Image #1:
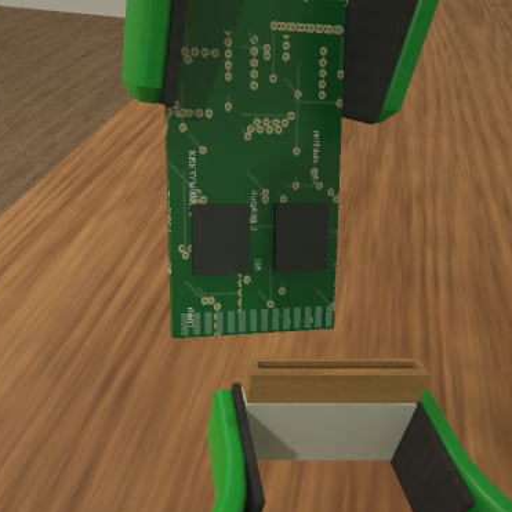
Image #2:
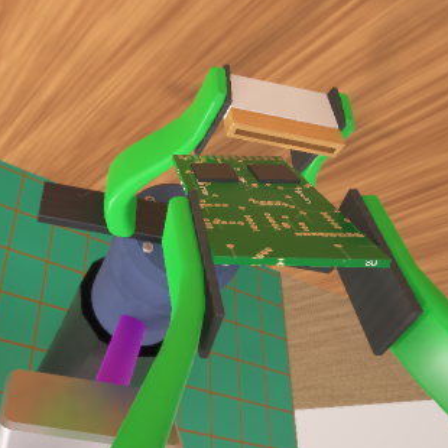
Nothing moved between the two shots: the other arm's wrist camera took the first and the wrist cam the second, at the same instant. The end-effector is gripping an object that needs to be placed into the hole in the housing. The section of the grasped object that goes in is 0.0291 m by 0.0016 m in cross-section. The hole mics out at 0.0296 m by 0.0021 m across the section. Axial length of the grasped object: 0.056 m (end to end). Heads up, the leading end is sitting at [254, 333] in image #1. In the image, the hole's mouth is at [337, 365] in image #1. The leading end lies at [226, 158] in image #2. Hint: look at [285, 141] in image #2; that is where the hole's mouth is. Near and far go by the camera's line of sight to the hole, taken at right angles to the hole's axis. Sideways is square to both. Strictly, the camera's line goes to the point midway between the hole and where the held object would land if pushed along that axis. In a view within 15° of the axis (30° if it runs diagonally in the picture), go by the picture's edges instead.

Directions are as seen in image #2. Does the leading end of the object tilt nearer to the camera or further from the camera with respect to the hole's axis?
further
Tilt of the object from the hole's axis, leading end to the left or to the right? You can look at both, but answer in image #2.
left
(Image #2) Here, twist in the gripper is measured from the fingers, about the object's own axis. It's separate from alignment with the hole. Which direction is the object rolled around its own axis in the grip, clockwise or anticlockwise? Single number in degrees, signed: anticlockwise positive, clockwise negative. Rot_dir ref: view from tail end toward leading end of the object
-1
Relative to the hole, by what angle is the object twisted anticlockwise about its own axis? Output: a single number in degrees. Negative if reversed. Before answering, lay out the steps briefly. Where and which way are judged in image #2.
Across its leading end, its midline runs from [172, 157] to [280, 158]
Matched to the hole, that would run from [174, 146] to [277, 169]
So it's rolled about 12° anticlockwise
Final answer: 12
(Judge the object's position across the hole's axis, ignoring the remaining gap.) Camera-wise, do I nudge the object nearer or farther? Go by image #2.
farther
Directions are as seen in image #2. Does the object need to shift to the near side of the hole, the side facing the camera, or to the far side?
far
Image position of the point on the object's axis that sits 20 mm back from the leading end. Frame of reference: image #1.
[255, 210]
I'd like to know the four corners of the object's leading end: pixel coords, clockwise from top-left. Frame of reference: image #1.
[170, 337], [328, 327], [334, 328], [173, 338]
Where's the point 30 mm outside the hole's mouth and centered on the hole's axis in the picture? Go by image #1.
[389, 202]
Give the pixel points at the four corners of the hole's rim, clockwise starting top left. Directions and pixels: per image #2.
[236, 128], [336, 148], [332, 153], [233, 134]
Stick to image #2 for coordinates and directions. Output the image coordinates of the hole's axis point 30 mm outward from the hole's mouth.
[307, 226]
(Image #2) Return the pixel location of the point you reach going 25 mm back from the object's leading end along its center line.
[251, 192]
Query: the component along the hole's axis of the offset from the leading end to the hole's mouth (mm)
8.7
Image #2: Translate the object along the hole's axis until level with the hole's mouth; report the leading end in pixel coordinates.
[222, 136]
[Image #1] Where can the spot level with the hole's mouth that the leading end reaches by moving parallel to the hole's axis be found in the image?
[247, 373]
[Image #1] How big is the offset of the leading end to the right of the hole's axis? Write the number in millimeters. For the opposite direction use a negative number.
-15.0
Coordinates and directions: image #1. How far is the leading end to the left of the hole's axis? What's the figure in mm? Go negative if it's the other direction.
15.0
